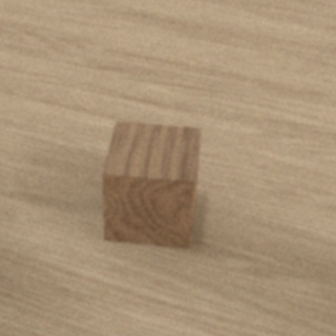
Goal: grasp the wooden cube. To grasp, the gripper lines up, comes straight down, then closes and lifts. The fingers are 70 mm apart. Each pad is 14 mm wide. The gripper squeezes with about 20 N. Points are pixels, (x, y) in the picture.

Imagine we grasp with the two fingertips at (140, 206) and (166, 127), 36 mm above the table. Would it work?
Yes.
